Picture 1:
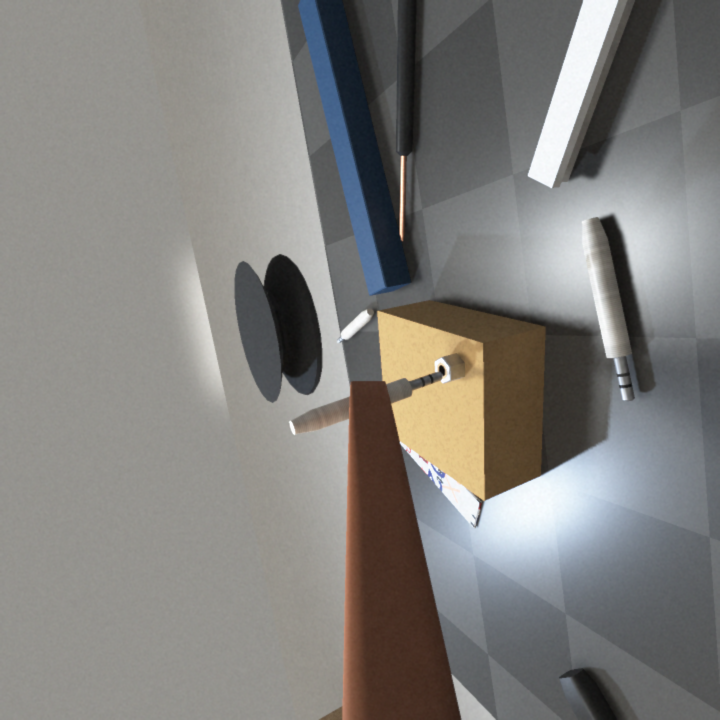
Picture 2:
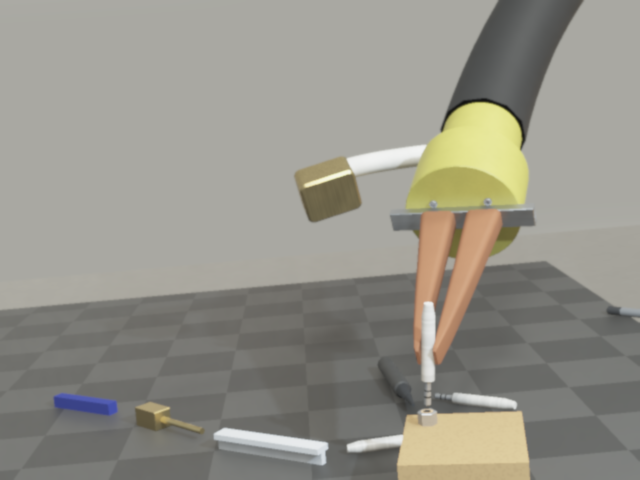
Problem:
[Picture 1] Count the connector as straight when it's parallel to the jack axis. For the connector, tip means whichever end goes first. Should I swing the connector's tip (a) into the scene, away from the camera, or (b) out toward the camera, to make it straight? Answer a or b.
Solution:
a

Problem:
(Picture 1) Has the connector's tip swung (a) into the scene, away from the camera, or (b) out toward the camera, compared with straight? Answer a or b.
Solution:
b

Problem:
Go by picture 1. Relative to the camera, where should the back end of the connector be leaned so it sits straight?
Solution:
Toward the camera

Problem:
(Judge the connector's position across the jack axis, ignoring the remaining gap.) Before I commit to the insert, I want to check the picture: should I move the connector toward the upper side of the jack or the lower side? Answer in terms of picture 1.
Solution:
Move it toward the upper side in the picture.

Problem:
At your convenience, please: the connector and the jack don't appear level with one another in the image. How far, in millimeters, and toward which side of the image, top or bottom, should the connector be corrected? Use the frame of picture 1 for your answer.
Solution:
Toward the top, 1.5 mm

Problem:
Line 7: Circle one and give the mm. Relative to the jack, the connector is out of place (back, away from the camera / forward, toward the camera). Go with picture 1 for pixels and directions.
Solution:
Forward, toward the camera, 2.3 mm

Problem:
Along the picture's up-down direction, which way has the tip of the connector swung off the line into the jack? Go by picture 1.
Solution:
Upward

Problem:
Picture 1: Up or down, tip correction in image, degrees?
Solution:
Down 3°
